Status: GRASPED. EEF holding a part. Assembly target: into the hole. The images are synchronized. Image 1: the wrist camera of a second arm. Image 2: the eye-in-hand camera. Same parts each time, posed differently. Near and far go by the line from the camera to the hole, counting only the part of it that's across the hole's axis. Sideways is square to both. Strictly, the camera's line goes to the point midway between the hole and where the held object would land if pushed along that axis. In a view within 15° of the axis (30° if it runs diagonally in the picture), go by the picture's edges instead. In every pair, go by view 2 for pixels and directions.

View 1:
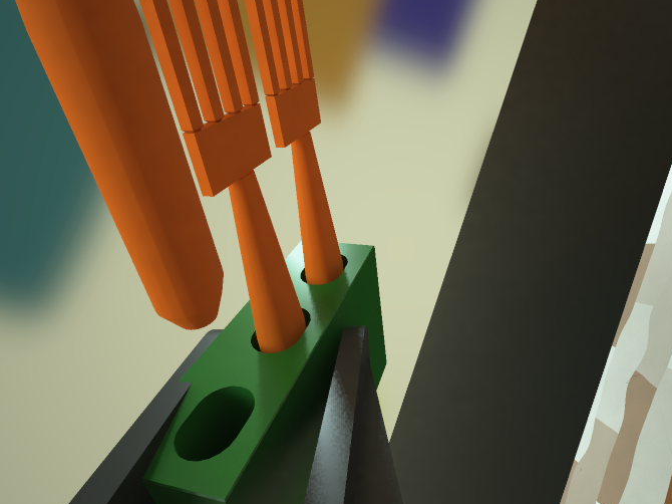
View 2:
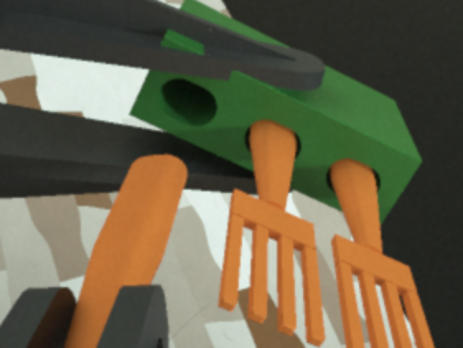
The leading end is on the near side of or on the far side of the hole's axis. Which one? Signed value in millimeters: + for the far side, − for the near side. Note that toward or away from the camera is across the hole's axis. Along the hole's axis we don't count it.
+5.9

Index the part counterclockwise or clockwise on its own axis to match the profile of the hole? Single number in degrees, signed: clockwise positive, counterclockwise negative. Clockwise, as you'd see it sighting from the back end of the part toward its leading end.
+31

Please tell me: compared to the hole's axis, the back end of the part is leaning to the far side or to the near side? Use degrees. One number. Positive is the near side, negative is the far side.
-1
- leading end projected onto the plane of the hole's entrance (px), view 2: (176,122)
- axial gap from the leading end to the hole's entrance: 25.4 mm

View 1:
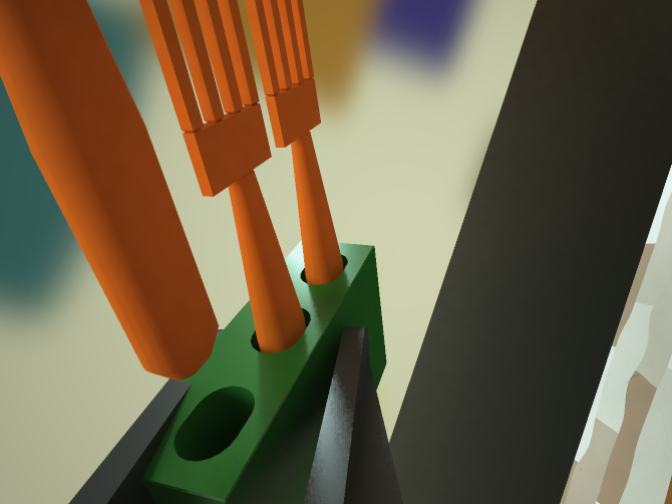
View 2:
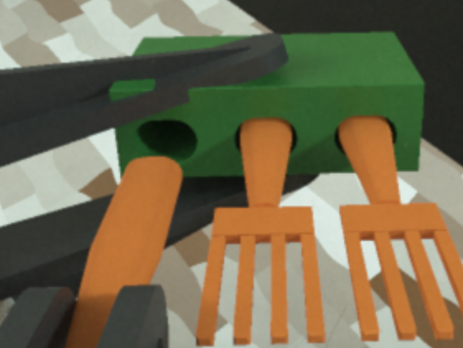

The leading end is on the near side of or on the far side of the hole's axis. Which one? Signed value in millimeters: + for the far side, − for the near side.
0.0

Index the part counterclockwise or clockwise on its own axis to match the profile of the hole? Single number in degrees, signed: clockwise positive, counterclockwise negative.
0

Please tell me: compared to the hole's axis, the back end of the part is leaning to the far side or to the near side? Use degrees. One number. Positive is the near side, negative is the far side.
0
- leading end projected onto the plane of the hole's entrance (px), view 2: (165,141)
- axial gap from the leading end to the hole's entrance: 14.1 mm
